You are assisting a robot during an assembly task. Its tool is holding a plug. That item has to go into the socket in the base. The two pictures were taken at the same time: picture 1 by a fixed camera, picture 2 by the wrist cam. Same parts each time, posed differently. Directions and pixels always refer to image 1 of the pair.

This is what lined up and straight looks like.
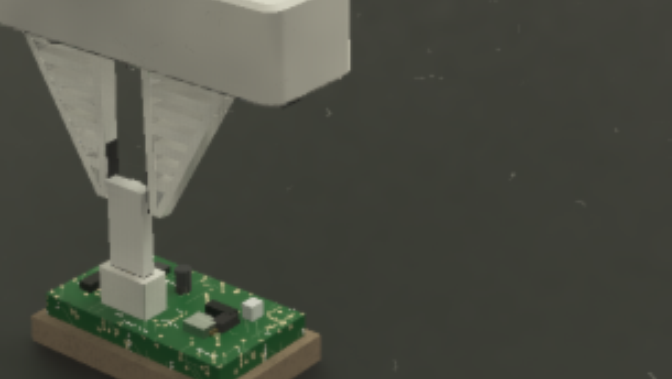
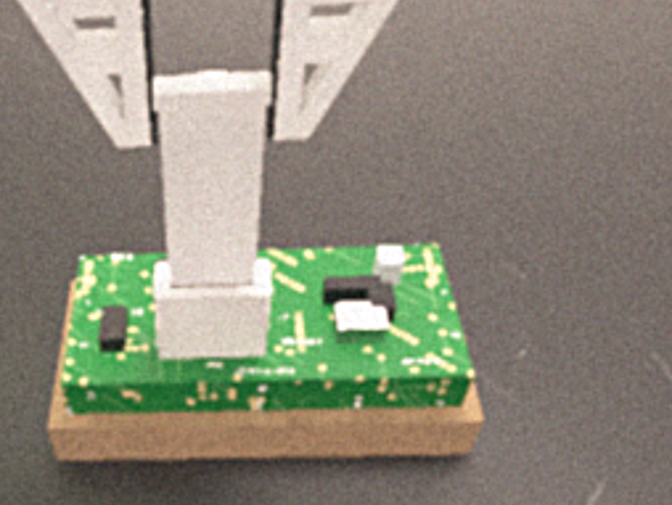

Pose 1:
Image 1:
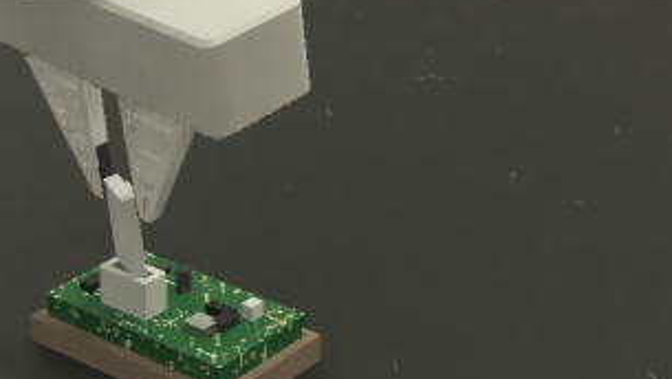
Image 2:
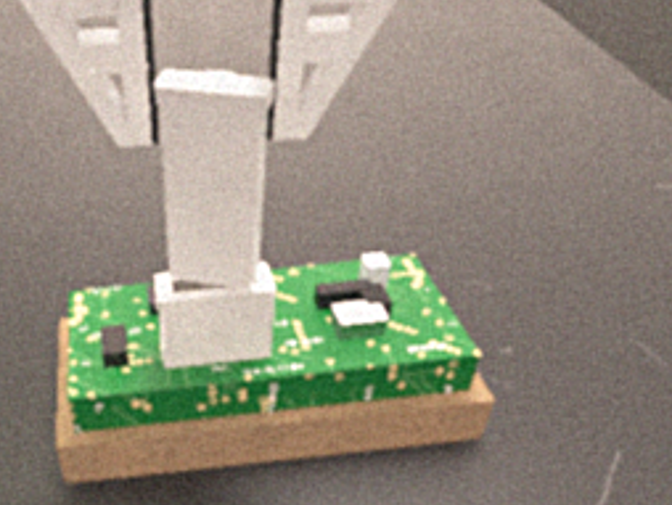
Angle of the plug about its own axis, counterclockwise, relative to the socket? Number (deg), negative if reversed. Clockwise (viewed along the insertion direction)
-23
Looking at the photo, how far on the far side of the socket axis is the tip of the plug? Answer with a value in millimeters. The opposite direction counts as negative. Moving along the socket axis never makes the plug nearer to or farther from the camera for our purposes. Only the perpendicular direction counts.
0
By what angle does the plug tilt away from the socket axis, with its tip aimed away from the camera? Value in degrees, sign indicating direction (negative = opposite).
5
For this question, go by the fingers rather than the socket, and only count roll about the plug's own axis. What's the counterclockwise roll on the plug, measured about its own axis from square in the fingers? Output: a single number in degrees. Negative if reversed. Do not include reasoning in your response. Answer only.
-16
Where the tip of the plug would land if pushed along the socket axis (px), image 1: x=132, y=269

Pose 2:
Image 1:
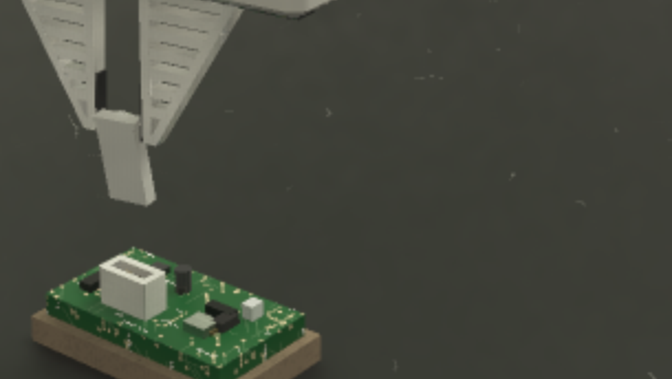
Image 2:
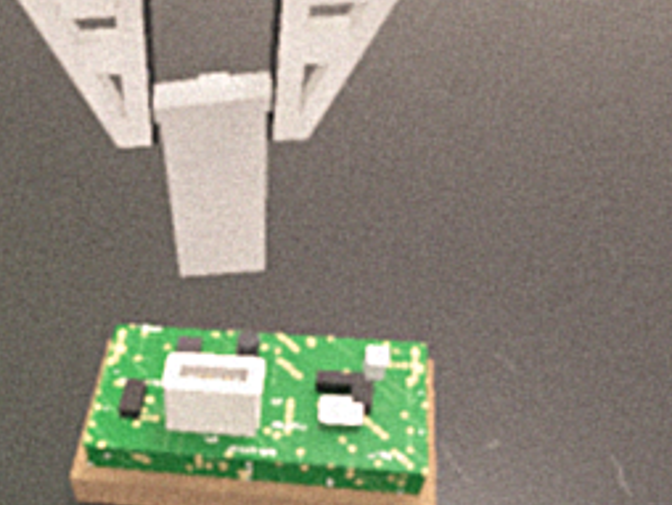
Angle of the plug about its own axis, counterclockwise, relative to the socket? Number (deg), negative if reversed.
6
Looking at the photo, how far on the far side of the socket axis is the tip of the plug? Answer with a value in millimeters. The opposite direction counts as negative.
-1
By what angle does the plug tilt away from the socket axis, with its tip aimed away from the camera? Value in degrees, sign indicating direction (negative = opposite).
4
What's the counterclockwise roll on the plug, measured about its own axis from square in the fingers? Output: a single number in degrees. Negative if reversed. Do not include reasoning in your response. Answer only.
-1
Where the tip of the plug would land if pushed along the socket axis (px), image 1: x=136, y=270
